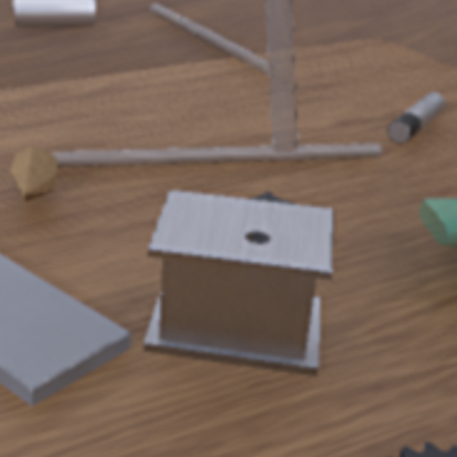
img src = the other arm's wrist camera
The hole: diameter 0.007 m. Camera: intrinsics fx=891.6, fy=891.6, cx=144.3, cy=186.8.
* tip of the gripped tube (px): (285, 148)
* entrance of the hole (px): (257, 237)
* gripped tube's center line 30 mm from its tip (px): (279, 24)
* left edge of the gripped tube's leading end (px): (273, 149)
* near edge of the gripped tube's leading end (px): (285, 152)
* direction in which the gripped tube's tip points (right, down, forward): [0.10, 0.93, 0.36]
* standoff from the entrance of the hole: 30 mm
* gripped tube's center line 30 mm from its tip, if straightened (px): (299, 26)
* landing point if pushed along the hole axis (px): (273, 255)
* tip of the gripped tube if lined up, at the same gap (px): (268, 133)

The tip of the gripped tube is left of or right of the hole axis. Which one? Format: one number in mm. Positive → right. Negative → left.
4

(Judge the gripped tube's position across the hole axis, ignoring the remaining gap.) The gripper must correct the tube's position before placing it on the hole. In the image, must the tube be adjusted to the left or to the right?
To the left

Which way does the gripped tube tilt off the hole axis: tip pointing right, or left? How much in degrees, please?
right, 9°

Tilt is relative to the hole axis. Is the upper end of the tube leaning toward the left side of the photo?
Yes

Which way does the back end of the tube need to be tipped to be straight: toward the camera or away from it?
The back end needs to be tipped toward the camera.

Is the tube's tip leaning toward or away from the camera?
It's leaning toward the camera.

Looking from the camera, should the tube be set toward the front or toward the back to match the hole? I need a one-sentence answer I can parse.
It should be set toward the back.

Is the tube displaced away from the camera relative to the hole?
No
